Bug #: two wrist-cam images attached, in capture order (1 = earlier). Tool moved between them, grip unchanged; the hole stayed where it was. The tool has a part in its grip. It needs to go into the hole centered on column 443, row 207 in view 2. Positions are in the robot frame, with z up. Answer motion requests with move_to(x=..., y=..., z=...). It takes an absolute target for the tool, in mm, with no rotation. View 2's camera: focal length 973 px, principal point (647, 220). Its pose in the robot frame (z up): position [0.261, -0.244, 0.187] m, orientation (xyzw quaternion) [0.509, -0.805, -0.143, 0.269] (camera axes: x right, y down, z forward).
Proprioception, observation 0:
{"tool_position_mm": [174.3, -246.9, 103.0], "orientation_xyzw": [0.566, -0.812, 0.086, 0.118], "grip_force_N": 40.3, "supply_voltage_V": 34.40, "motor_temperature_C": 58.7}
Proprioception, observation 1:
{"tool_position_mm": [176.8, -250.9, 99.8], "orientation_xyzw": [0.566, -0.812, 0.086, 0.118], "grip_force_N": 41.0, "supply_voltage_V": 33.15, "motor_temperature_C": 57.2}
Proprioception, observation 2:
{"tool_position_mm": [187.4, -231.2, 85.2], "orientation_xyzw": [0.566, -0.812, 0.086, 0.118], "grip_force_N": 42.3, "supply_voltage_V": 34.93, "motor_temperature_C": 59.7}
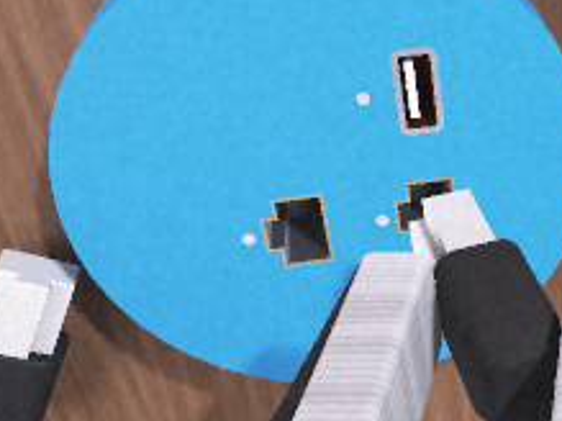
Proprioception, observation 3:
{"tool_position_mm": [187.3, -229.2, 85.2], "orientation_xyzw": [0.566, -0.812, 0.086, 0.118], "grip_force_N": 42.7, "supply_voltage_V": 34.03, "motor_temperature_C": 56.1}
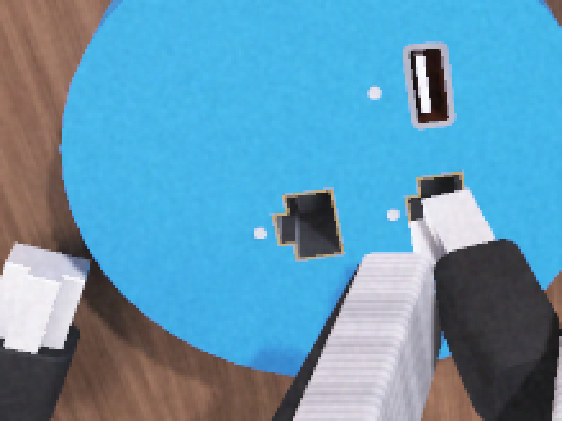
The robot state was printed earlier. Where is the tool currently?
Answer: [187.3, -229.2, 85.2]

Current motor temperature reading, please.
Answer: 56.1 C

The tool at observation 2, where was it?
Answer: [187.4, -231.2, 85.2]

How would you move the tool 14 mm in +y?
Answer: move_to(x=187.3, y=-215.2, z=85.2)
